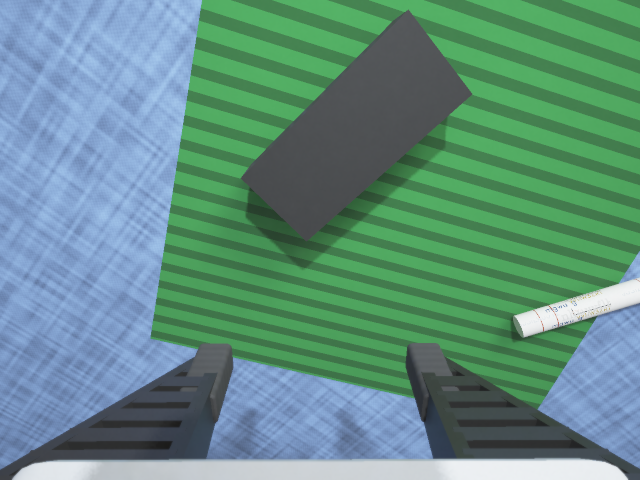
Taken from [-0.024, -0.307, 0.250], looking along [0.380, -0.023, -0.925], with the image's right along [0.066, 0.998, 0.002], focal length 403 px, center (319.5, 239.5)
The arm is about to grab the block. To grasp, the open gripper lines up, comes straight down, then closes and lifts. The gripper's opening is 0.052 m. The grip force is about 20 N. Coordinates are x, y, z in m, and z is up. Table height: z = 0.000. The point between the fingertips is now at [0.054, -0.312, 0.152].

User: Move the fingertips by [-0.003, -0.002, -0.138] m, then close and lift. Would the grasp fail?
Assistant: Yes

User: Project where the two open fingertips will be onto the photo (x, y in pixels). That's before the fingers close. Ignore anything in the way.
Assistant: [274, 206] and [358, 206]

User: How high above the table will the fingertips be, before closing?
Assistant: 0.013 m
